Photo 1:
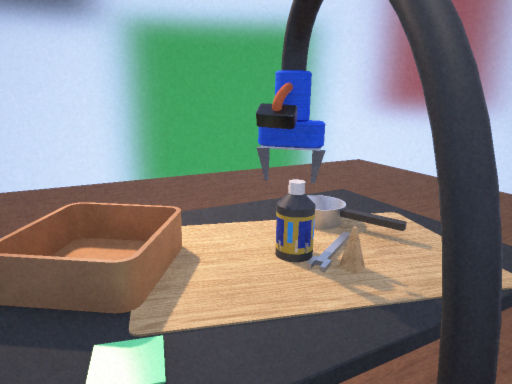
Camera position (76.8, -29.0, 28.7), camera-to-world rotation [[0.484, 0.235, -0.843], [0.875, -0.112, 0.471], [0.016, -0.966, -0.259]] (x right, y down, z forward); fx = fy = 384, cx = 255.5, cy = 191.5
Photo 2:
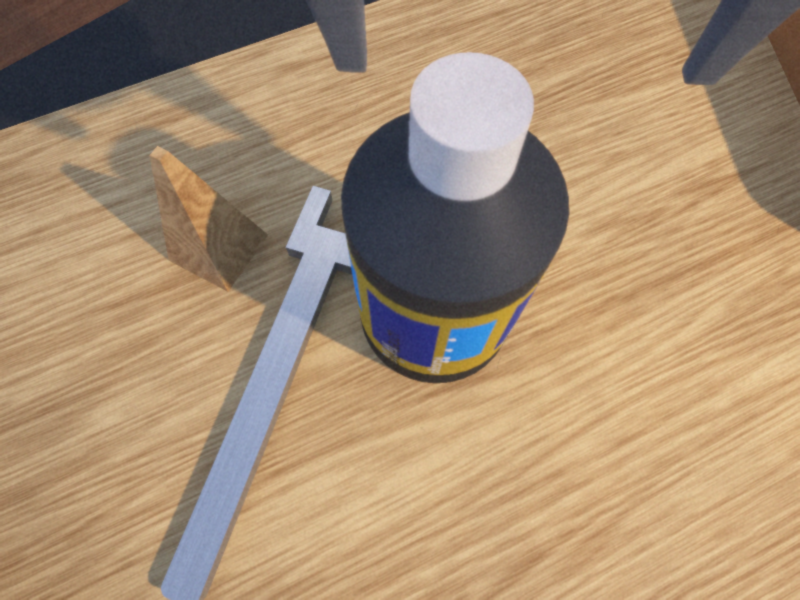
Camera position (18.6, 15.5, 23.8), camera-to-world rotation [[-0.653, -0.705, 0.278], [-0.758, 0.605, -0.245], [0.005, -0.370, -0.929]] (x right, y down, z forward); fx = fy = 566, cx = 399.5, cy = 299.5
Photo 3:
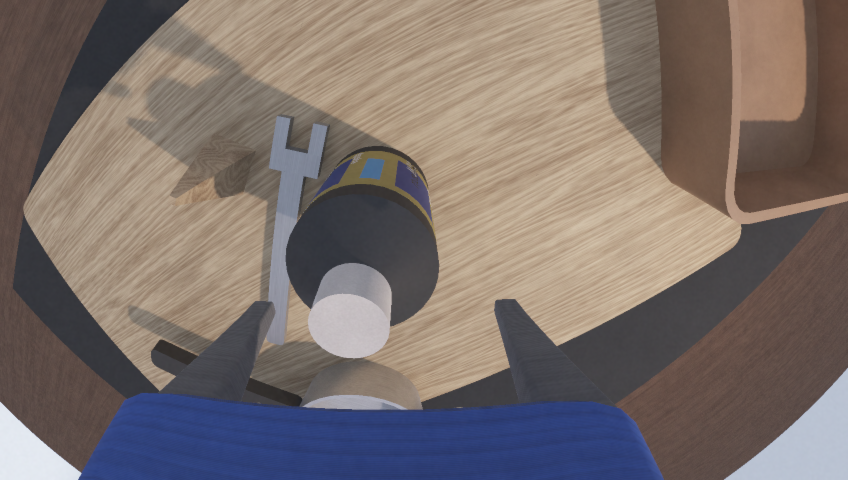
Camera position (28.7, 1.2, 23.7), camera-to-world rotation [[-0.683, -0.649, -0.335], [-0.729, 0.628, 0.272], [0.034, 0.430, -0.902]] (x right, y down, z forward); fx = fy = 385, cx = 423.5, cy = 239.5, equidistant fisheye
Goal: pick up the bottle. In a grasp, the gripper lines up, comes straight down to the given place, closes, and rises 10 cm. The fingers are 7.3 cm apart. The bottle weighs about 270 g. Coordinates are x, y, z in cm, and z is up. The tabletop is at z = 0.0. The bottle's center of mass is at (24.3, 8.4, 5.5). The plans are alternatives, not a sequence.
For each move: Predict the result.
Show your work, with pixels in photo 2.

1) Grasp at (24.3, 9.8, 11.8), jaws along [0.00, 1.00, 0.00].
Open fingertips: (303, 263) and (525, 100)
Their height above the table: 11.8 cm
Way in: clear.
The fingers overlap it by 1.7 cm from their tips.
Width at the pads: 2.9 cm
Once gripped, the pads press on it head-on.
Weight: about 270 g
Center of mass: (444, 255), 0.2 cm horizontally from the middle of where it's gripped
The pads can hold that.
Answer: It's held firmly, and lifts cleanly.

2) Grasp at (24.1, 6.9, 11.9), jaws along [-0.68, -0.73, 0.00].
Open fingertips: (370, 114) and (652, 124)
Their height above the table: 11.9 cm
Way in: clear.
The fingers overlap it by 1.6 cm from their tips.
They meet a corner or a slope.
That's too steep for friction to hold.
Answer: It slips out as the fingers close.

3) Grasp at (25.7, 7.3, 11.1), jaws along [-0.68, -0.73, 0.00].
Open fingertips: (324, 105) and (587, 115)
Their height above the table: 11.1 cm
Way in: clear.
The fingers overlap it by 0.2 cm from their tips.
They meet a corner or a slope.
That's too steep for friction to hold.
Answer: It slips out as the fingers close.

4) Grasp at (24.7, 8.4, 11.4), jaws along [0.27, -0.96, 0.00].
Open fingertips: (372, 254) and (518, 61)
Their height above the table: 11.4 cm
Way in: clear.
The fingers overlap it by 2.1 cm from their tips.
Width at the pads: 2.7 cm
Once gripped, the pads press on it head-on.
Weight: about 270 g
Center of mass: (444, 255), 0.3 cm horizontally from the middle of where it's gripped
The pads can hold that.
Answer: It's held firmly, and lifts cleanly.

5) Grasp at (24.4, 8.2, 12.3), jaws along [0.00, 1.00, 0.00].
Open fingertips: (352, 212) and (568, 56)
Their height above the table: 12.3 cm
Way in: clear.
The fingers overlap it by 1.2 cm from their tips.
Width at the pads: 2.7 cm
Once gripped, the pads press on it head-on.
Weight: about 270 g
Center of mass: (444, 255), 0.1 cm horizontally from the middle of where it's gripped
The pads can hold that.
Answer: It's held firmly, and lifts cleanly.

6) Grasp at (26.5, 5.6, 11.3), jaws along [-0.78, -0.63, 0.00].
Open fingertips: (356, 38) and (610, 74)
Their height above the table: 11.3 cm
Way in: clear.
Between the pads: nothing. They close 1.8 cm short of it.
Answer: The fingers miss it, and close on air.
